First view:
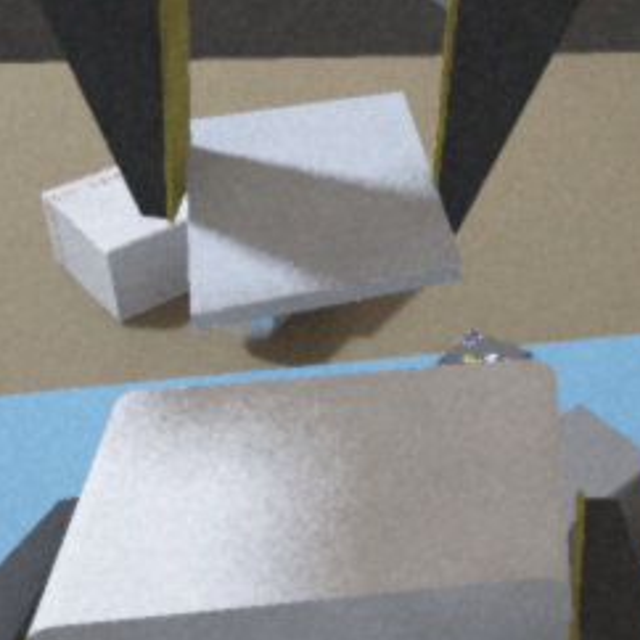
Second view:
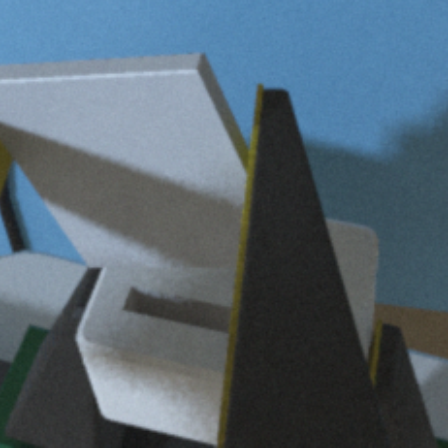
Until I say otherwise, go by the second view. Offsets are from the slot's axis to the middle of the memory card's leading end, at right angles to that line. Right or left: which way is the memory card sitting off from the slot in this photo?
left

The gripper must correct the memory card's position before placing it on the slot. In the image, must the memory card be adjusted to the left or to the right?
To the right

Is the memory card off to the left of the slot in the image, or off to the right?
It's off to the left.

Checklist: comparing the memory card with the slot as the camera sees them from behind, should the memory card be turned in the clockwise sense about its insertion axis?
Yes

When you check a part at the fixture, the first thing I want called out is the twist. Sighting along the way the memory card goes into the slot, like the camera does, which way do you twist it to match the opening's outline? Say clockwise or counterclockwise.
clockwise

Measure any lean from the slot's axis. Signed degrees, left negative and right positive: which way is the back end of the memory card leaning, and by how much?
-13°

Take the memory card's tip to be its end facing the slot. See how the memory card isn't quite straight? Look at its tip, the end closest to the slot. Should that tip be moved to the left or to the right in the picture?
Left

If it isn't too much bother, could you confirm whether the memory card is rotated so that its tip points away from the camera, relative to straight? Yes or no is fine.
No

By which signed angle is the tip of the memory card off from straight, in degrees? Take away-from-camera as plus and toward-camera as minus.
-6°

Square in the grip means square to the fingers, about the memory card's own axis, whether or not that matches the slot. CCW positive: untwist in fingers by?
+7°

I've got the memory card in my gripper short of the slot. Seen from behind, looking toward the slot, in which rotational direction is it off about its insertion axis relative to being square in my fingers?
Clockwise

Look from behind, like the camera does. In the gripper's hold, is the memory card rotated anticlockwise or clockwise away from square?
It's rotated clockwise by 7 degrees.
